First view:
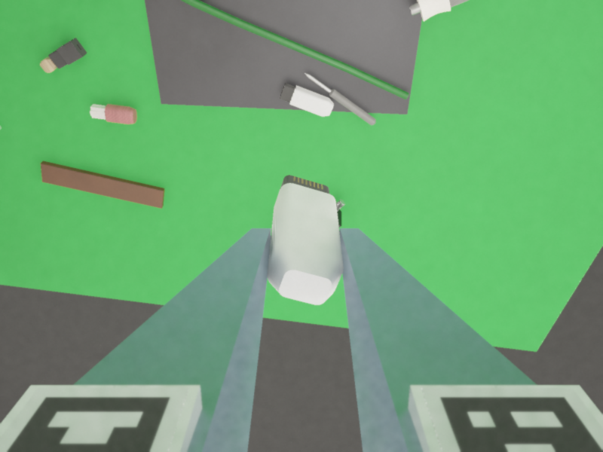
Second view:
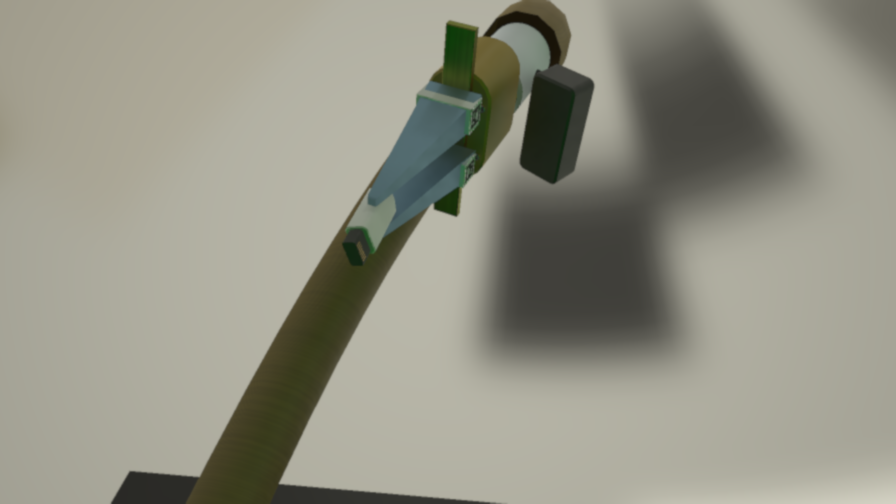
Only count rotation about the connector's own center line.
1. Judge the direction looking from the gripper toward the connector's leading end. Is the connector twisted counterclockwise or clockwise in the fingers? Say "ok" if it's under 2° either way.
clockwise
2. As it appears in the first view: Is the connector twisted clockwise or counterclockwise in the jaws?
clockwise
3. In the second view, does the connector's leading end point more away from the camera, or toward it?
toward
